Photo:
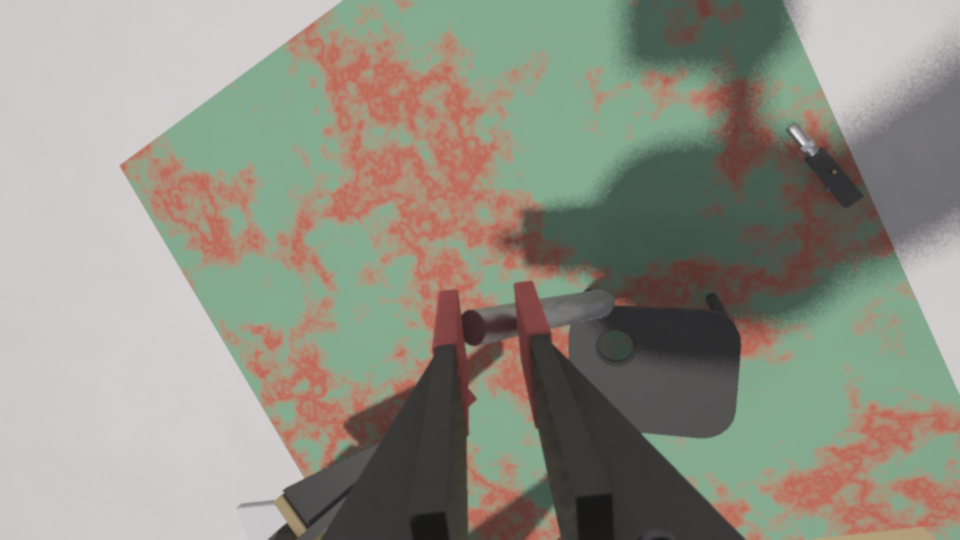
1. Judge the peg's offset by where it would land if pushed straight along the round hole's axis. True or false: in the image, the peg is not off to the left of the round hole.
False
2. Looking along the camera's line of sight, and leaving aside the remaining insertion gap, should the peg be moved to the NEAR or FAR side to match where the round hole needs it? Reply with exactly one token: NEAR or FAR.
FAR
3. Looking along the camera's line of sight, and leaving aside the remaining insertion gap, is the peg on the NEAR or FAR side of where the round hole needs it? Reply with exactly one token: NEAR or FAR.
NEAR
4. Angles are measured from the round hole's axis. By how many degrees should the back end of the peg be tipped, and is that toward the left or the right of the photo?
28°, toward the right.
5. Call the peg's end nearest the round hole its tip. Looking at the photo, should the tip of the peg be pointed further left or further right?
It should be pointed further left.
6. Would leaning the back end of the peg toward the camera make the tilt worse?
Yes
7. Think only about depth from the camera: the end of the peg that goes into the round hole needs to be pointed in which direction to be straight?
Toward the camera
